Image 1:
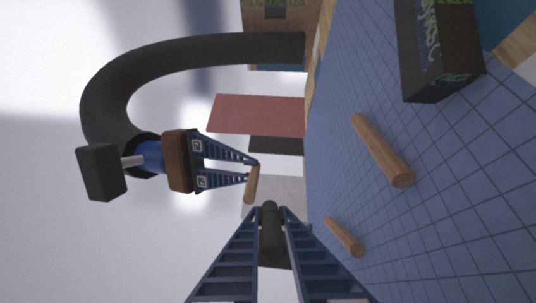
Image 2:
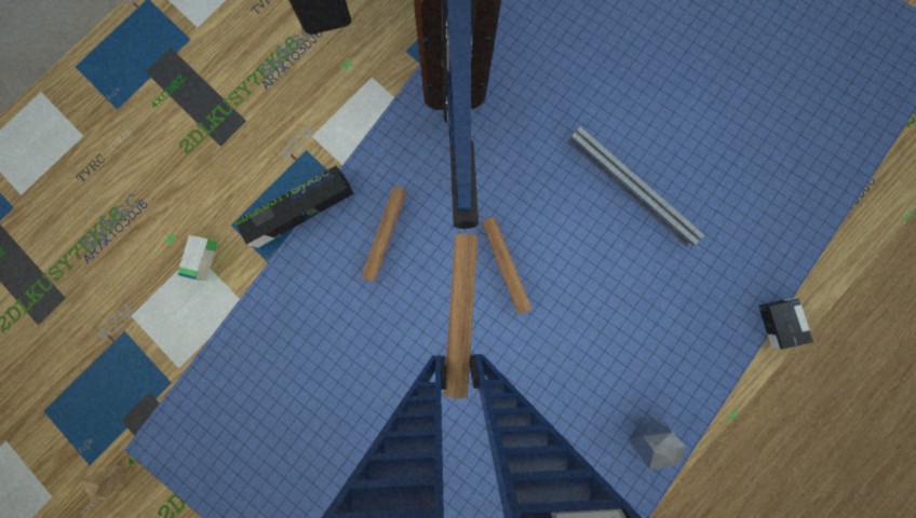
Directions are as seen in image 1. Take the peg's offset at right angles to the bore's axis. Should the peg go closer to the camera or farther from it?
Farther
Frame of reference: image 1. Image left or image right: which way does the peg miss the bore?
Image left
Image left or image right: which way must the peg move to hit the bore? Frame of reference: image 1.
Image right
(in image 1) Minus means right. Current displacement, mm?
18.3 mm
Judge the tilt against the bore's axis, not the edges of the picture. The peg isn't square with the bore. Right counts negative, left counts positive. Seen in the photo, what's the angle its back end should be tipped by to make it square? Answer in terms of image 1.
5°
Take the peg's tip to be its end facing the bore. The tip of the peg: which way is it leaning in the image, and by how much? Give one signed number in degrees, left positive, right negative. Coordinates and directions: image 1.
5°
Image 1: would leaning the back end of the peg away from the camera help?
yes
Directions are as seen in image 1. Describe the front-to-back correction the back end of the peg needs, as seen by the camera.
Leaning away from the camera
